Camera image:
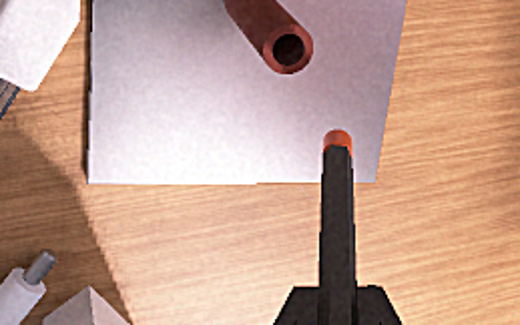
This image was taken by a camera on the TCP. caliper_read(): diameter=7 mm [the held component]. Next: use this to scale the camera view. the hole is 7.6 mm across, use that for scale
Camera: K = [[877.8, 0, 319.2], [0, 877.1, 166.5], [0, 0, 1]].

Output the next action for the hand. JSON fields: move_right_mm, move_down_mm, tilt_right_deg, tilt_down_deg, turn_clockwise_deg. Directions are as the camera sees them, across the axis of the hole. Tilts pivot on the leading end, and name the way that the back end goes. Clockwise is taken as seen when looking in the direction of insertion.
{"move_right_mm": -10.7, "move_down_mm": -22.5, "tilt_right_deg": 18, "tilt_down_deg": -1, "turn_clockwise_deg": 0}
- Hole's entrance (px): x=288, y=49
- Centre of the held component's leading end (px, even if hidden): x=337, y=140
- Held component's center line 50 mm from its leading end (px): x=337, y=252
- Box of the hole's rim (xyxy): [272, 33, 304, 65]
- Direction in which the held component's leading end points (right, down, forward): [0.02, -0.45, 0.89]
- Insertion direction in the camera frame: [-0.29, -0.41, 0.86]
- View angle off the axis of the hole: 23°
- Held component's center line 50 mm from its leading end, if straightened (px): x=419, y=243
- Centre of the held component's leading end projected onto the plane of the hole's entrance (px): x=332, y=134
